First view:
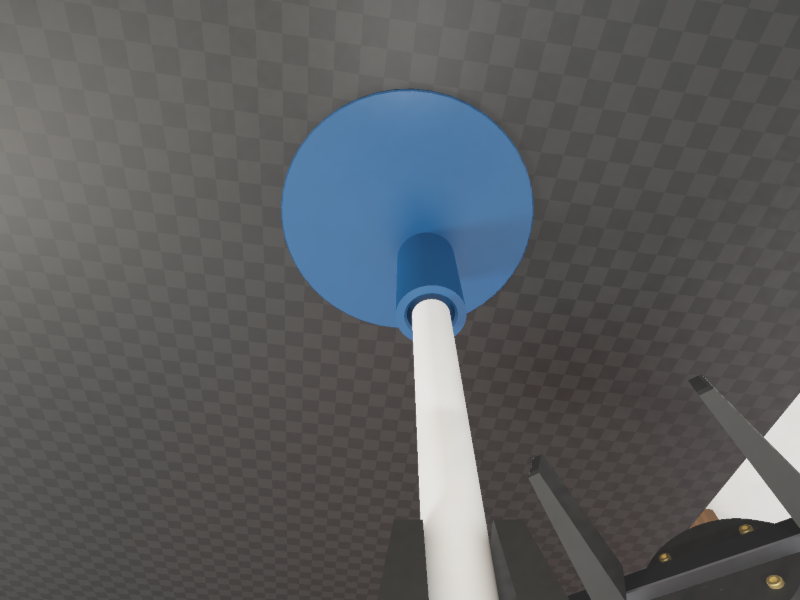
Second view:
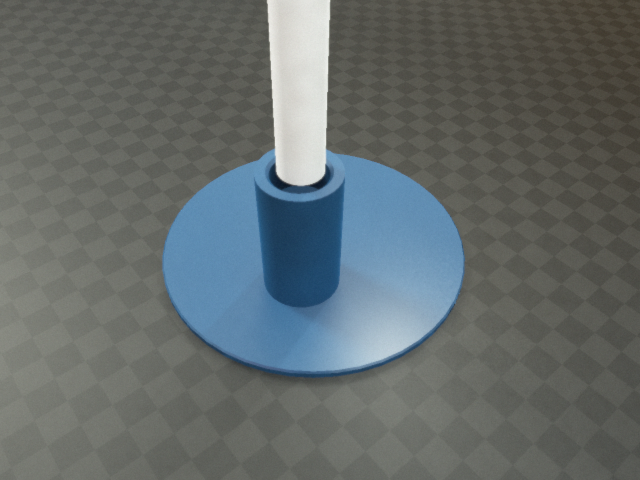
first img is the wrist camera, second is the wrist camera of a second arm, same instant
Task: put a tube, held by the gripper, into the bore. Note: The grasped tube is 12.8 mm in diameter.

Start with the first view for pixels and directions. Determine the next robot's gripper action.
It's lined up and straight, so push it straight in.
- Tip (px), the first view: [431, 315]
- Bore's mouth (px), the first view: [431, 316]
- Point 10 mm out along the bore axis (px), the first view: [432, 333]
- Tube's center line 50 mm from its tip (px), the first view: [443, 429]
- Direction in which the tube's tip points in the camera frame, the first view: [0.00, -0.53, 0.85]
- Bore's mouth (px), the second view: [299, 171]
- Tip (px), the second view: [300, 169]
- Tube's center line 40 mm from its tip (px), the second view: [299, 21]
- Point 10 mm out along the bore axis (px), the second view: [298, 139]
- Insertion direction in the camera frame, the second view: [-0.02, 0.70, 0.71]
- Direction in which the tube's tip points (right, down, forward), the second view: [-0.03, 0.70, 0.72]
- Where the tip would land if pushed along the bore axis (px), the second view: [300, 170]
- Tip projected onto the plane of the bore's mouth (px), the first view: [431, 314]
